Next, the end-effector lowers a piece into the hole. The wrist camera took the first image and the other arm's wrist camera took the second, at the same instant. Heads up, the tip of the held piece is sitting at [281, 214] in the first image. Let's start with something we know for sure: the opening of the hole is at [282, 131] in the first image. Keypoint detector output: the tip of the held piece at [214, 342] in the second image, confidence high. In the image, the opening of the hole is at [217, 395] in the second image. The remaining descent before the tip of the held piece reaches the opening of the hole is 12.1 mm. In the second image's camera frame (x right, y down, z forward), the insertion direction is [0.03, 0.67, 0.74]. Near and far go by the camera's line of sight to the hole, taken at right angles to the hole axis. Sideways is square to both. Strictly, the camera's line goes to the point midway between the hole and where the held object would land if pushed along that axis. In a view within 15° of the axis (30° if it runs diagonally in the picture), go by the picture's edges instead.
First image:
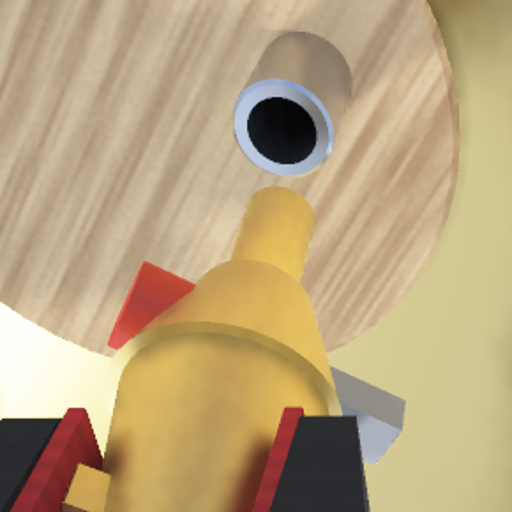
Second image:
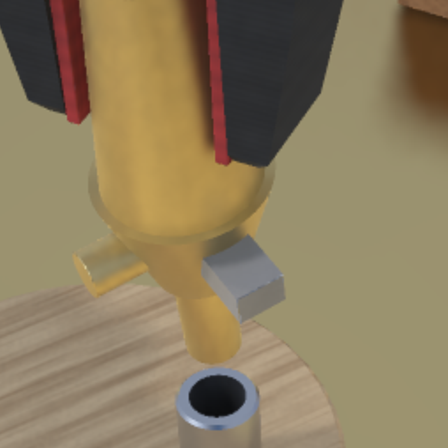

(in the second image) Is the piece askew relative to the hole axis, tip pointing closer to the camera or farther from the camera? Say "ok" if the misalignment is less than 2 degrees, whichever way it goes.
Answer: farther
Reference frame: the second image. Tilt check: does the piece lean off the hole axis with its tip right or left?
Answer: right
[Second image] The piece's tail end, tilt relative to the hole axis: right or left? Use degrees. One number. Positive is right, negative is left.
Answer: -4
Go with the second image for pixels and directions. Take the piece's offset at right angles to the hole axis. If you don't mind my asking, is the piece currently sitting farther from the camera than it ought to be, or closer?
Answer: closer
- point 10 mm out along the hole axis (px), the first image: [262, 173]
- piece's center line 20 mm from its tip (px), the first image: [241, 358]
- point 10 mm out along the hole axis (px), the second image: [213, 334]
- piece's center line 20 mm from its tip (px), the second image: [190, 218]
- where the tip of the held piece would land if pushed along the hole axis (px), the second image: [218, 417]
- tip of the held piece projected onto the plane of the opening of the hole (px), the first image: [303, 160]
